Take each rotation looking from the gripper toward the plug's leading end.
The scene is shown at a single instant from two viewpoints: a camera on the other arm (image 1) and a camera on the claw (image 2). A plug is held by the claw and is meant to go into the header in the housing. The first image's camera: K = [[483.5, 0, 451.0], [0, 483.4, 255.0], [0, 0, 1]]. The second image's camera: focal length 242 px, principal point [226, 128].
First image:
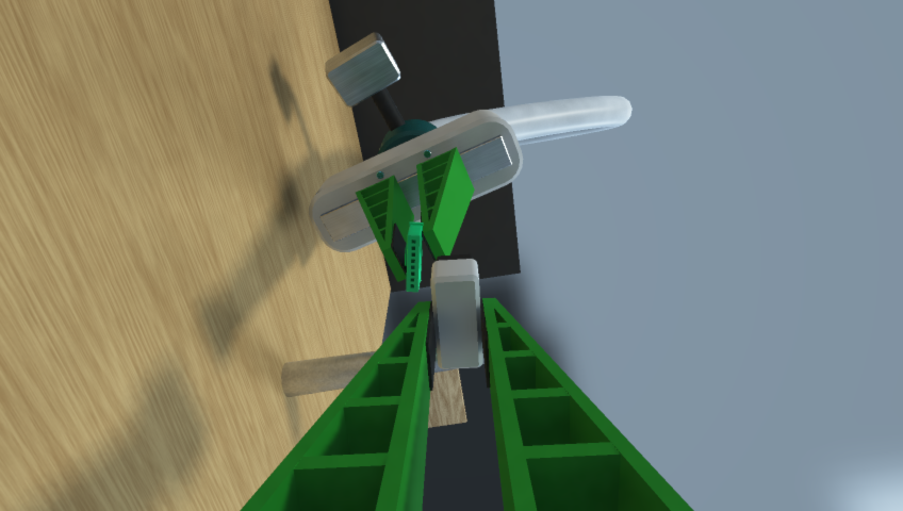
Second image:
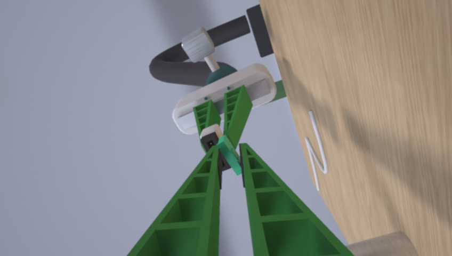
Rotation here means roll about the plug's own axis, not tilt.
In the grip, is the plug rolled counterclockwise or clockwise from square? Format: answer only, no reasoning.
Counterclockwise
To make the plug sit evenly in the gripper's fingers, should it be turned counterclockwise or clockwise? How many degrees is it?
Clockwise, 26.6°
